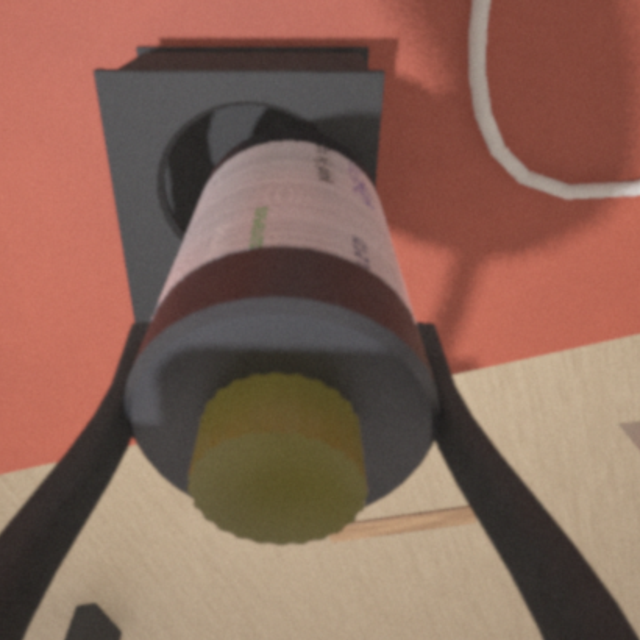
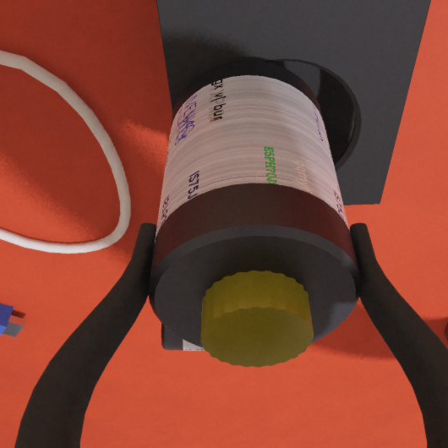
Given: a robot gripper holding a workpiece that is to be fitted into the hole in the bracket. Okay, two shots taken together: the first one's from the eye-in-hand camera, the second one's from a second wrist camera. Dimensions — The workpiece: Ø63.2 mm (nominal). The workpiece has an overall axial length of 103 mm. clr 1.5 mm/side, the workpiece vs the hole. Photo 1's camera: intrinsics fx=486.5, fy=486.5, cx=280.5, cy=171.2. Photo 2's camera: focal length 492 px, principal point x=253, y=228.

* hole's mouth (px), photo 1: x=251, y=193
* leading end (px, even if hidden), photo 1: x=290, y=208
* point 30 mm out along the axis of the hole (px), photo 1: x=240, y=237
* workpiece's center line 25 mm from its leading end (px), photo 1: x=288, y=246
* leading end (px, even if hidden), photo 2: x=247, y=127
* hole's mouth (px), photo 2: x=280, y=134
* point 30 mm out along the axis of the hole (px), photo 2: x=286, y=179
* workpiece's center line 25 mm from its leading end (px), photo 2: x=248, y=164
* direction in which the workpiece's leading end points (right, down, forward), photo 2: [-0.04, -0.72, 0.69]
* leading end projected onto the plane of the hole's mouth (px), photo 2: x=247, y=125
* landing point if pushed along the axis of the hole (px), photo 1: x=290, y=206
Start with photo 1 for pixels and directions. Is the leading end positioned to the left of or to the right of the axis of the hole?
right
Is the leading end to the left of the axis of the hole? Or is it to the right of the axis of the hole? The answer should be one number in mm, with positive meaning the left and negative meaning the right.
-15
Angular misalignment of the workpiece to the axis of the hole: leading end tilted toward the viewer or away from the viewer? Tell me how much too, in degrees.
1 degree toward
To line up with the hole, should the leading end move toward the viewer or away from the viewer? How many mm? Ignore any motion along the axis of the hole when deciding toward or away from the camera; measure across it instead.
3 mm toward
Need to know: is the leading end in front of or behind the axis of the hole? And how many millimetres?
3 mm behind
